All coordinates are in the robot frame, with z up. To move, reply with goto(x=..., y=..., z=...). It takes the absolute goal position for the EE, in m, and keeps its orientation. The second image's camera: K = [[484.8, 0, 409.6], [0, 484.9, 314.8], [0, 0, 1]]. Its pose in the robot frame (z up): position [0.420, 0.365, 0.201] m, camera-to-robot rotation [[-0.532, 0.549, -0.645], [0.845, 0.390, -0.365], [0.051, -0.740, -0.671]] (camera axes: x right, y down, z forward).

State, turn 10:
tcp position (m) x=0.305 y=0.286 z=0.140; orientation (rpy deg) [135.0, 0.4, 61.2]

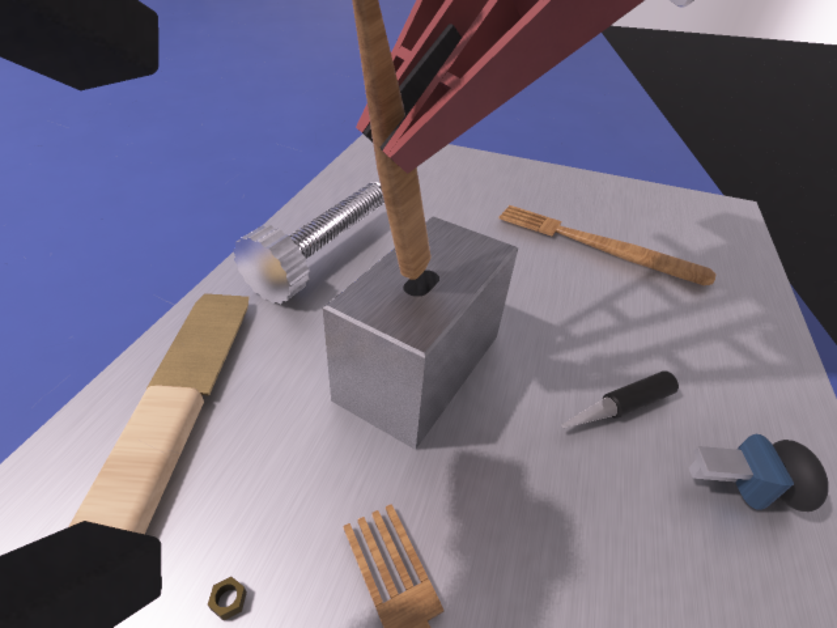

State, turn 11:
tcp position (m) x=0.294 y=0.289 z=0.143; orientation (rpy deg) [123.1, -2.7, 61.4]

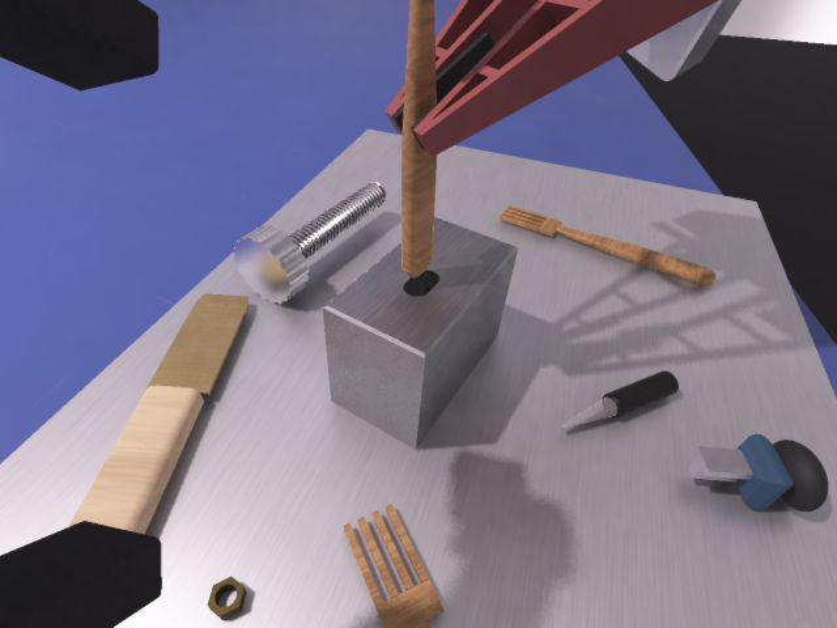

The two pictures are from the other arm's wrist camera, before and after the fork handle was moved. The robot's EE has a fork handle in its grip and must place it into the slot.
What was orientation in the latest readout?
[123.1, -2.7, 61.4]
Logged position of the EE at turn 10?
x=0.305 y=0.286 z=0.140
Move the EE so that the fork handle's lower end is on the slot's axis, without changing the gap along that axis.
goto(x=0.294, y=0.291, z=0.143)
